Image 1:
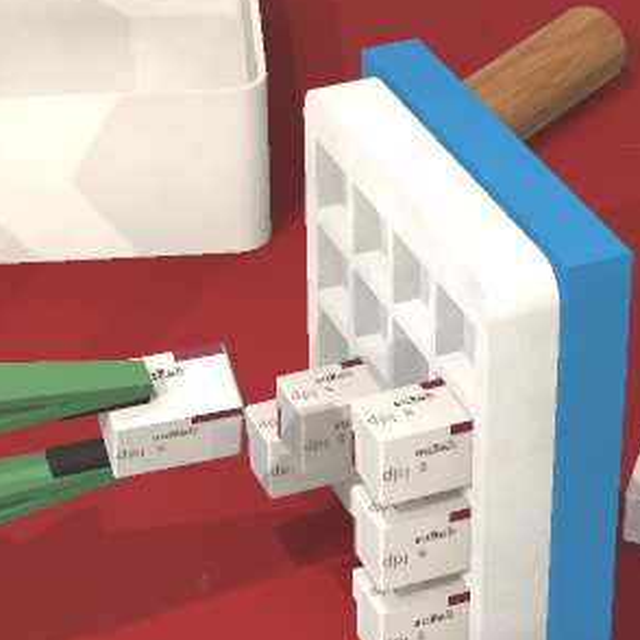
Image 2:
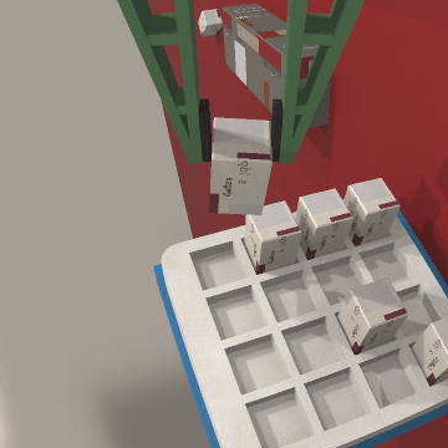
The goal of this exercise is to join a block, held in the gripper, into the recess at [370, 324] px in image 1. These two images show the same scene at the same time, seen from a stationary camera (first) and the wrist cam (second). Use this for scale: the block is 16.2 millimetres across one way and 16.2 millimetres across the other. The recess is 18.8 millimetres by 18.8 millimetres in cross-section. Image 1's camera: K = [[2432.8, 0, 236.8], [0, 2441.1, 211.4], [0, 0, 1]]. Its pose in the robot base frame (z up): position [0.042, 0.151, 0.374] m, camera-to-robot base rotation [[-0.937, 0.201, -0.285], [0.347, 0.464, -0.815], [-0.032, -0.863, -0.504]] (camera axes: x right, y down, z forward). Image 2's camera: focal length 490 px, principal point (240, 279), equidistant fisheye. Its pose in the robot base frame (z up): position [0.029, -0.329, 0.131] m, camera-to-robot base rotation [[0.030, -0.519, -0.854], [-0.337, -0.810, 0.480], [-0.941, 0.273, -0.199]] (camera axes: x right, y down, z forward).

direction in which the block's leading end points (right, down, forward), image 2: [-0.08, 0.44, 0.89]
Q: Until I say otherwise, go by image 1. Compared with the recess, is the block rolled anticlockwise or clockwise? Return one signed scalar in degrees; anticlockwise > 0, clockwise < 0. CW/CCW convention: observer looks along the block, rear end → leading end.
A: -20
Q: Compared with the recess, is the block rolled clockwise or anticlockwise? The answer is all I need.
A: clockwise
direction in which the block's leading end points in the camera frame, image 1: [0.97, -0.17, 0.20]
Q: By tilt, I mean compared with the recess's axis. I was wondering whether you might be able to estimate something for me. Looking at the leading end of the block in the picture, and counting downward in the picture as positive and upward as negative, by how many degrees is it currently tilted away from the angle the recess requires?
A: +2°
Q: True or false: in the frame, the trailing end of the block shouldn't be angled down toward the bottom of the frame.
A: False
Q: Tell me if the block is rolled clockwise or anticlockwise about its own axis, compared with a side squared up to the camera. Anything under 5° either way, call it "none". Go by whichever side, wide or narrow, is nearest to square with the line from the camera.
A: anticlockwise
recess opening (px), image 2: (313, 344)
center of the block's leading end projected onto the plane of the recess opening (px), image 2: (233, 272)
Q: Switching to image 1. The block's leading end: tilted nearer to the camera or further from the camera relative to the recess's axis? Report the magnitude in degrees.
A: 5° nearer
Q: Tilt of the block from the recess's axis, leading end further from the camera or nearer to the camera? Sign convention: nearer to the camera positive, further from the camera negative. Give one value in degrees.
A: 5
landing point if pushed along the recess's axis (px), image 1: (444, 347)
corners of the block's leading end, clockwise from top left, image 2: (212, 174), (258, 176), (259, 214), (210, 212)
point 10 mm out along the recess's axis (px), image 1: (328, 333)
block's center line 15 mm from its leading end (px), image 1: (160, 411)
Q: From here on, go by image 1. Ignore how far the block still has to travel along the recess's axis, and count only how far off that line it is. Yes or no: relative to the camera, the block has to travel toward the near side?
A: No
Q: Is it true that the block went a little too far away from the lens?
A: No
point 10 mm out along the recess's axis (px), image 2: (318, 333)
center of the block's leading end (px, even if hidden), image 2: (235, 194)
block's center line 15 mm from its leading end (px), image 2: (239, 163)
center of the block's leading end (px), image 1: (232, 397)
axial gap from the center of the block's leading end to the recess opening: 46.8 mm
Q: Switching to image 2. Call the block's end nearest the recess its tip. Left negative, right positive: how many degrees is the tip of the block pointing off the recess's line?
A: -4°
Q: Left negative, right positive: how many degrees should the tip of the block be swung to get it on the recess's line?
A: 4°
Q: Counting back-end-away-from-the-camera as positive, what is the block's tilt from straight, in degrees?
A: -4 degrees
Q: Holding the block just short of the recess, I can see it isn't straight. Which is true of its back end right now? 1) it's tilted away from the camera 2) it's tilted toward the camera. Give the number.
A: 2
